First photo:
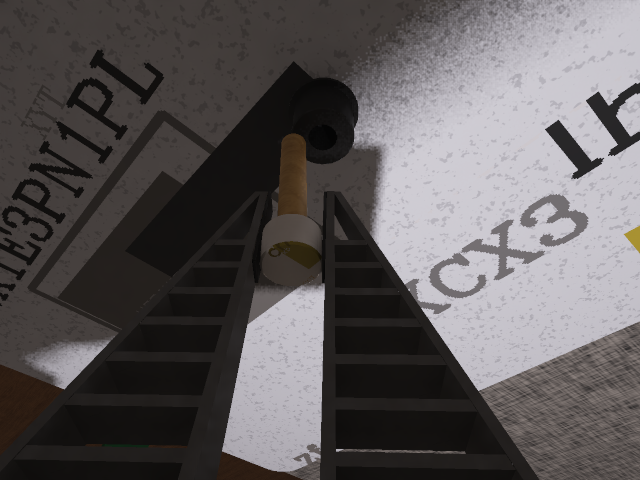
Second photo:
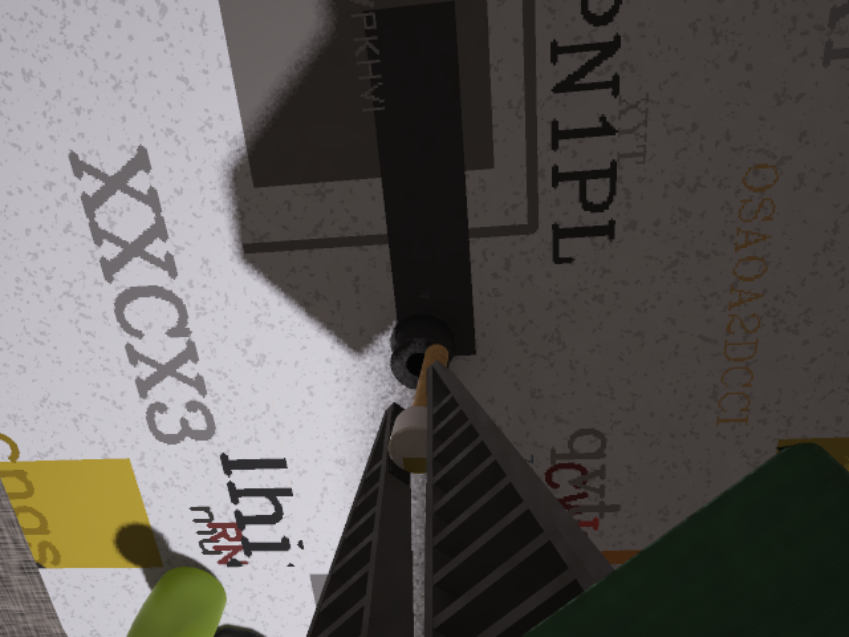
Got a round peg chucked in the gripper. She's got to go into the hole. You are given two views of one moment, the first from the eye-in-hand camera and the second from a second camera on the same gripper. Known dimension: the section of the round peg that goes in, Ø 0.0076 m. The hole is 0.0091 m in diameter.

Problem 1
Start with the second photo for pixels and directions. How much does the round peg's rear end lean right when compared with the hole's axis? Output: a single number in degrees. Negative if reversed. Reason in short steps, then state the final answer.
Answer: Tip at (437, 353)
50 mm back along its center line: (417, 443)
If it were straight, that would be at (426, 438)
The difference has a component of 8.2 px left
At about 3.95 px/mm, that's 8.2 / 3.95 = 2.1 mm
Its rear end leans asin(2.1 / 50) = 2° that way, so its tip points right
=> -2
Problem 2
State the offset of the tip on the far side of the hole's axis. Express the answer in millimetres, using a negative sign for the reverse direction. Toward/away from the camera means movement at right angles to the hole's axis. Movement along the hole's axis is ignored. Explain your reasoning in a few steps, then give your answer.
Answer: The second photo: tip at (437, 353), hole at (419, 364)
The first photo: tip at (293, 142), hole at (322, 137)
Let g be the gap along the axis, d the offset away from the second photo's camera, and s the offset to the right in the second photo
s ≈ 5.3 mm
In the second photo it looks -4.8 mm out along the axis: 0.45 g + 0.89 d - 0.03 s = -4.8
In the first photo it looks 1.9 mm out along the axis: 0.48 g - 0.51 d - 0.71 s = 1.9
Solving: g = 4.1 mm, d = -7.3 mm
=> -7.3
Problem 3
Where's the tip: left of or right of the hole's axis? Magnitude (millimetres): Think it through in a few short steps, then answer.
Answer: Tip at (437, 353), hole at (419, 364)
Gap along the axis ≈ 4.0 mm
Pushed straight in, it lands at (437, 348)
Its miss has a component of 15.7 px right
Scale that way ≈ 2.96 px/mm
Offset = 15.7 / 2.96 = 5.3 mm
=> right, 5.3 mm
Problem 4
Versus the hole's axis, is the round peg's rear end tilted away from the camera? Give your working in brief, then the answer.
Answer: If it were straight, the round peg would be seen about 26° from end-on
It's seen about 28° from end-on
Its rear end leans 28 - 26 = 2° away from the camera, so its tip points towards the camera
=> yes
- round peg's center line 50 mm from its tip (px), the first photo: (291, 254)
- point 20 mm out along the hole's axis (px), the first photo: (321, 172)
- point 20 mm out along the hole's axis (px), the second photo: (414, 393)
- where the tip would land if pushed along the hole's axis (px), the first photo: (294, 136)
